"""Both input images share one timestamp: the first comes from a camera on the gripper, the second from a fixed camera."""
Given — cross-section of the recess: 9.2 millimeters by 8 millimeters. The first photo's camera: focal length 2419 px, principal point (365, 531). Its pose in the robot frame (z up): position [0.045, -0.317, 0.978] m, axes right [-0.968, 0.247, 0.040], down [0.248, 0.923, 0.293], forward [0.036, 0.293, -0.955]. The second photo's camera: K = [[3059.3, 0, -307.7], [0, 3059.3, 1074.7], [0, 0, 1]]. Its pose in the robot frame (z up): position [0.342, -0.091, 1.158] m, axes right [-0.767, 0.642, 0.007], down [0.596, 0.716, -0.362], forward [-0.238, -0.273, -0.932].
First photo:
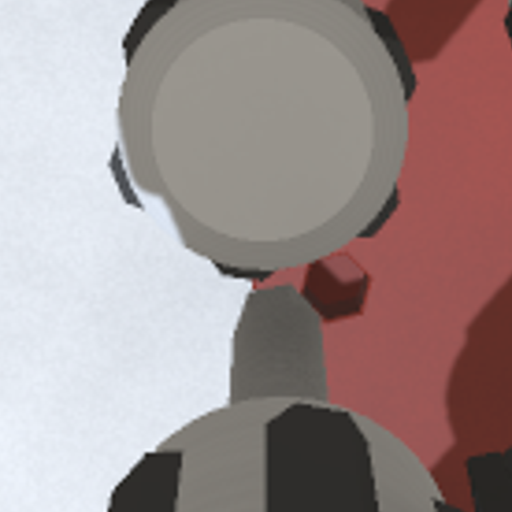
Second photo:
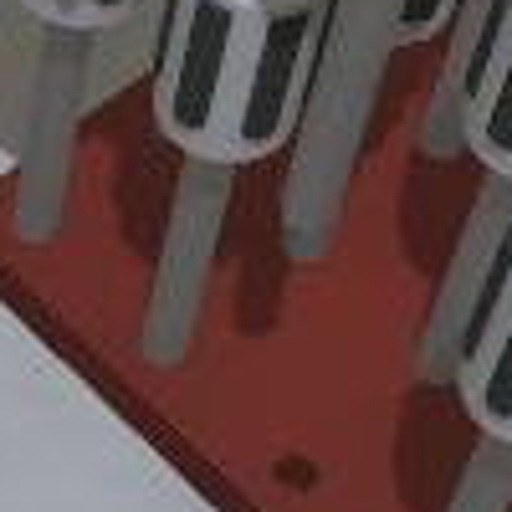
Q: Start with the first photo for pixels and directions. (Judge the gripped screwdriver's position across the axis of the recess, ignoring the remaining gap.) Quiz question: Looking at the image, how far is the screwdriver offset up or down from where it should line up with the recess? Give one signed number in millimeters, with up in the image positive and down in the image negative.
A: +10 mm
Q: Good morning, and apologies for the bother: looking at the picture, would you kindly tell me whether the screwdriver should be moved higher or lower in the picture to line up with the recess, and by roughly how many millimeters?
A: Lower, by 10 mm
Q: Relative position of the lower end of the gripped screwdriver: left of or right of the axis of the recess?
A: left
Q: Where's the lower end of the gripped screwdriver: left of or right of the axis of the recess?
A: left
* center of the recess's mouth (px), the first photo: (335, 287)
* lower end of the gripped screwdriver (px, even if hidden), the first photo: (277, 322)
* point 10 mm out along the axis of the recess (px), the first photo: (338, 303)
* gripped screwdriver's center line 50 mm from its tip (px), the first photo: (280, 451)
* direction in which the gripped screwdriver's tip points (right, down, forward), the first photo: [-0.04, -0.29, 0.96]
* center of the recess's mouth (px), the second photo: (296, 472)
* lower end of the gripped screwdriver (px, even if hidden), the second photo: (304, 212)
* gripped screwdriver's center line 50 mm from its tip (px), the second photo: (368, 5)
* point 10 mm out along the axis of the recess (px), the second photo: (306, 442)
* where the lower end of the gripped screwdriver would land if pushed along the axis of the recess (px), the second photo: (232, 444)
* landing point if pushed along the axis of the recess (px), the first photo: (274, 209)
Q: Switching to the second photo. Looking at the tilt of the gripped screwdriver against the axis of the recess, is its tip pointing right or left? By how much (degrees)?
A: 0°
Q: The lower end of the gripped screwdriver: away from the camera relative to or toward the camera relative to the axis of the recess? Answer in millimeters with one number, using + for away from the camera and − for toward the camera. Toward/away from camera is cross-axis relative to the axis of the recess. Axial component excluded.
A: +2
